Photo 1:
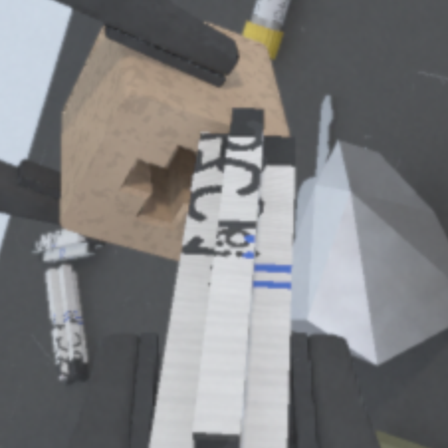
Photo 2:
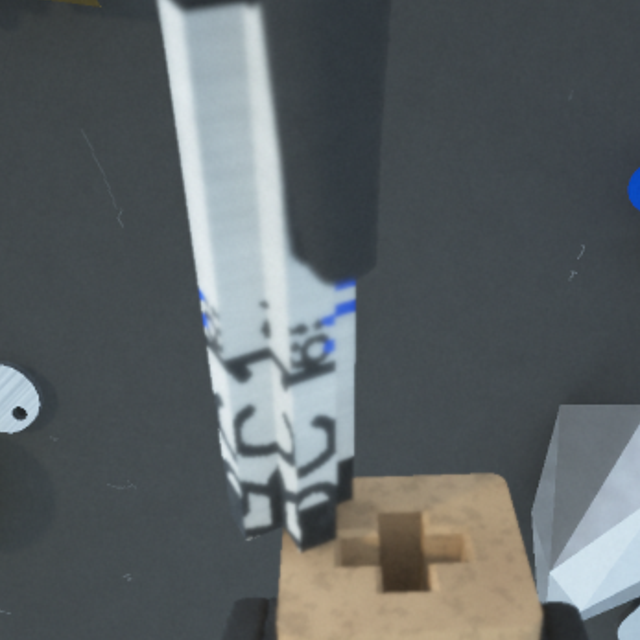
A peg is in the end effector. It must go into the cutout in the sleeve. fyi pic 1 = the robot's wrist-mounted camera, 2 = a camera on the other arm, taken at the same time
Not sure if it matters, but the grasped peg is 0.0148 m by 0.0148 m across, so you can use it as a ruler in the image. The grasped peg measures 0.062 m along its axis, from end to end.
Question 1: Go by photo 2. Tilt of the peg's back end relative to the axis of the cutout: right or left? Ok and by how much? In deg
right, 1 degree
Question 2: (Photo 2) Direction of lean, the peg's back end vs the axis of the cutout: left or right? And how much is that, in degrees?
right, 1 degree
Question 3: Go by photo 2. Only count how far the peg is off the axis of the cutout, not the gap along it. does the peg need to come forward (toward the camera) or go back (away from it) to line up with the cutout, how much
forward, 6.1 mm
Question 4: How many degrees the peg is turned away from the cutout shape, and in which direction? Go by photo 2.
27° counterclockwise
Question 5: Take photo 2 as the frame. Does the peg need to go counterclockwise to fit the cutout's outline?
No
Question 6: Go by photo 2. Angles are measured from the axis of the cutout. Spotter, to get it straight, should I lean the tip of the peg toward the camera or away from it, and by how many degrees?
Toward the camera, 11°
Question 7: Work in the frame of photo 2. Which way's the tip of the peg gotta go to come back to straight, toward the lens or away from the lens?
Toward
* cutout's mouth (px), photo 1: (175, 189)
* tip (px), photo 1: (248, 145)
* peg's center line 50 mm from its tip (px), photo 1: (224, 392)
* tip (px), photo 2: (292, 508)
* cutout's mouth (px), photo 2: (403, 545)
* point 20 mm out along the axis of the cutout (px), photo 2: (404, 408)
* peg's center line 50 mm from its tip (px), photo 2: (269, 132)
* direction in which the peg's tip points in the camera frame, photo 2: [-0.06, 0.68, 0.73]
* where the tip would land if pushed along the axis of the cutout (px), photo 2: (293, 520)
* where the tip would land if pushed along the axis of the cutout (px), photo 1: (246, 138)
